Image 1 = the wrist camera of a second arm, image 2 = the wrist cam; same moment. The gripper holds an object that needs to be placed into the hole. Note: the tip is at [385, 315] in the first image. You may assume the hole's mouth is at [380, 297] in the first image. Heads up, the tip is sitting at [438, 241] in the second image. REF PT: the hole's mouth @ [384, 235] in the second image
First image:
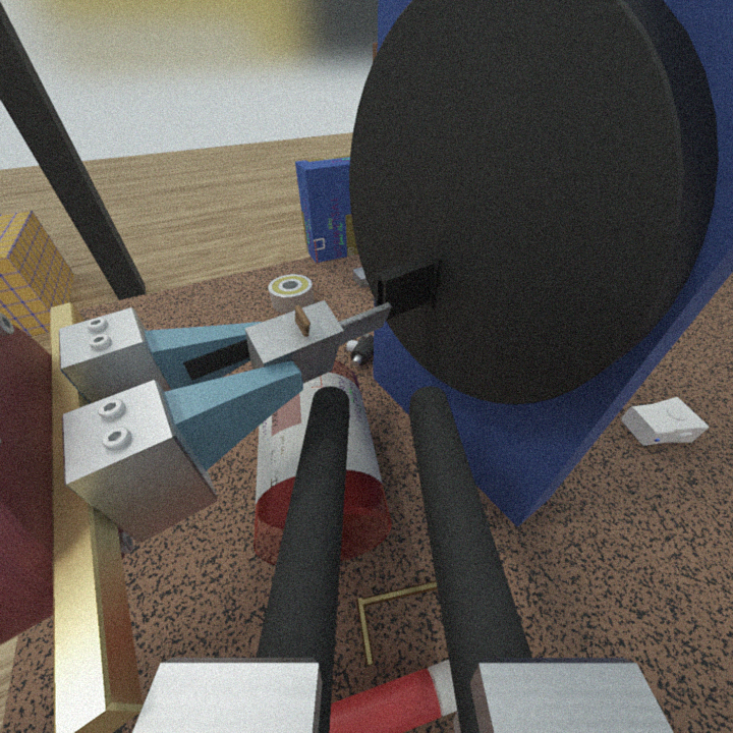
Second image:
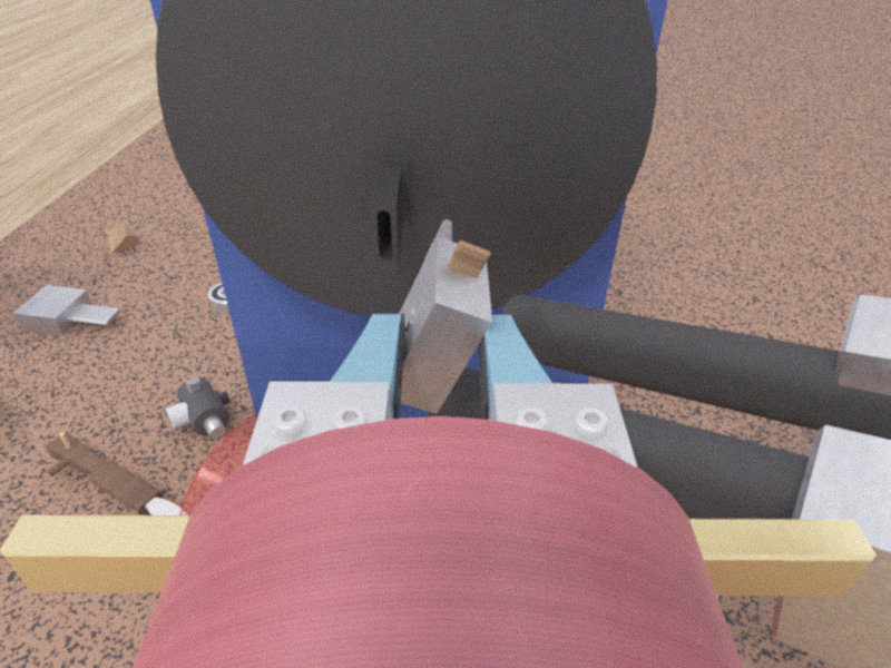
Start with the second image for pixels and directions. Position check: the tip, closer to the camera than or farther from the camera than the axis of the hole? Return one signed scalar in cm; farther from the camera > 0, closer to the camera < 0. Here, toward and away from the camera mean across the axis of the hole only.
-0.5

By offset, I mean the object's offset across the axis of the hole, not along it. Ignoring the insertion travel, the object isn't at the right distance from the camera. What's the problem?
It's too close to the camera.

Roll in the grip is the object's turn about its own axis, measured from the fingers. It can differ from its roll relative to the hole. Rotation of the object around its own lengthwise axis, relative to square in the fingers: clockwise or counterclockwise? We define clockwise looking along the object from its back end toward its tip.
clockwise

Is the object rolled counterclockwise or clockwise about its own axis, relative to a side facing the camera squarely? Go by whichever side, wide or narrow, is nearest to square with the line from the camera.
clockwise

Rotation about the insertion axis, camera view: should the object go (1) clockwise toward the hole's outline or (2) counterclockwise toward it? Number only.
2

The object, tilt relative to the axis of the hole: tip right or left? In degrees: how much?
0°
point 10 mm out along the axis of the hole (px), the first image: [357, 306]
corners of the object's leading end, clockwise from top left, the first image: [388, 302], [392, 307], [382, 327], [379, 323]
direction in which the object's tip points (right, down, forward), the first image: [0.83, -0.39, 0.40]
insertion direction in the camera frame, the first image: [0.83, -0.39, 0.40]
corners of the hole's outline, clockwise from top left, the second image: [376, 210], [390, 210], [393, 259], [379, 259]
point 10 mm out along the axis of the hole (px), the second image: [381, 256]
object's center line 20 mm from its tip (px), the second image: [437, 287]
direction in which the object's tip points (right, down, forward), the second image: [0.00, -0.62, 0.78]
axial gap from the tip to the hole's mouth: 0.8 cm
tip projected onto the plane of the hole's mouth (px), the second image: [438, 225]
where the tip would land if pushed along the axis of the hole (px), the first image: [403, 307]

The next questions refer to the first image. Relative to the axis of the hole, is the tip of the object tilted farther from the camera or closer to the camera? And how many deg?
0°
